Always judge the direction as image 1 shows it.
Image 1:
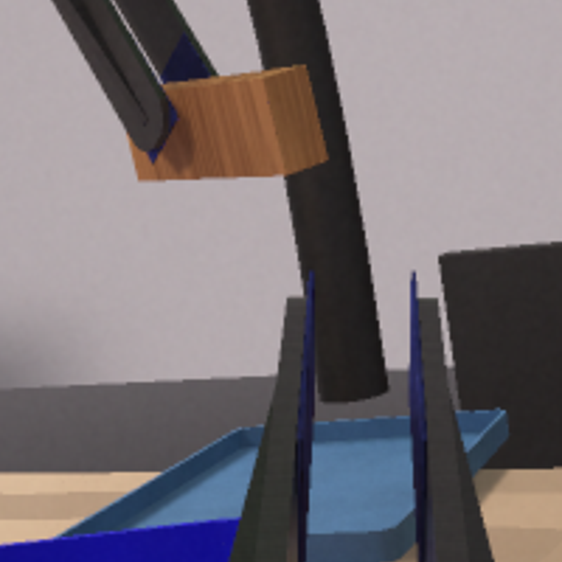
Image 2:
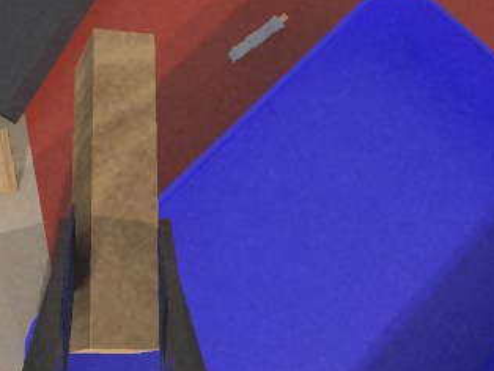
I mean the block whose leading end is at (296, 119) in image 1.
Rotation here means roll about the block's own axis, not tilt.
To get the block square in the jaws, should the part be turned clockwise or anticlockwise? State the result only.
Clockwise
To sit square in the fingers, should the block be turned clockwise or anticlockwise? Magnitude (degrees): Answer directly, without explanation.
13° clockwise
